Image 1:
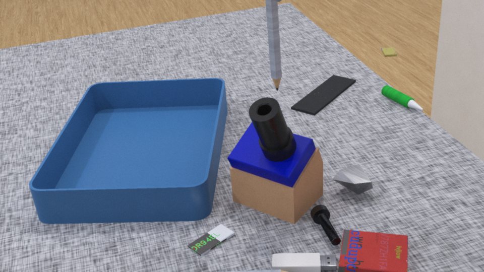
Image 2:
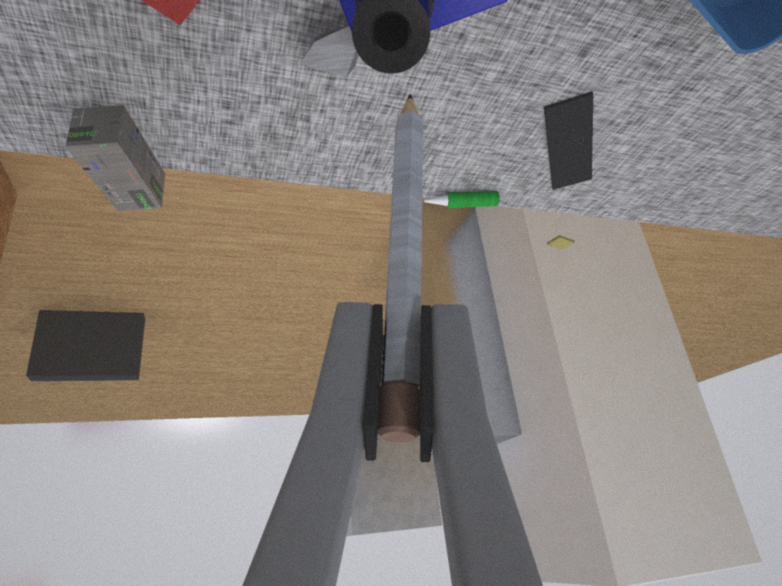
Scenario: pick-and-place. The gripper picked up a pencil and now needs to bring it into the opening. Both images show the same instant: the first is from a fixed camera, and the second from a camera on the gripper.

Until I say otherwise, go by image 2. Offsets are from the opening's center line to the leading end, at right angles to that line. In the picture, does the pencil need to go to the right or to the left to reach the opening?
It needs to go to the left.

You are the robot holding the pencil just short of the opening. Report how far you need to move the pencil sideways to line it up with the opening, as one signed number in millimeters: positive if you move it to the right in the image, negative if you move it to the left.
-7.5 mm

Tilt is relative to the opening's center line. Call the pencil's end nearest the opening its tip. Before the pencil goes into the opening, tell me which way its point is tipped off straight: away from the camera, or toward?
Toward

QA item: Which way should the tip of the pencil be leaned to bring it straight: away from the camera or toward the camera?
The tip should be leaned 14° away from the camera.

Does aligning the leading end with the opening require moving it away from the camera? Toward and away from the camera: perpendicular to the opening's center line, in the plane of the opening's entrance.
no
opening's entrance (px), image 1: (263, 109)
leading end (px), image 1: (277, 90)
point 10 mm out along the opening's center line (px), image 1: (260, 100)
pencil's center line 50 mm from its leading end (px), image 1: (273, 35)
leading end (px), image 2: (410, 95)
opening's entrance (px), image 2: (390, 33)
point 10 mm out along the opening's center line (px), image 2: (389, 44)
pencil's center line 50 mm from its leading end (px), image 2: (406, 207)
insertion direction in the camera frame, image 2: [0.04, -0.68, 0.73]
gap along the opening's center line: 0.3 mm
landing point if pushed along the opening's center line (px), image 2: (410, 95)
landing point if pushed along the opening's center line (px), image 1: (277, 90)
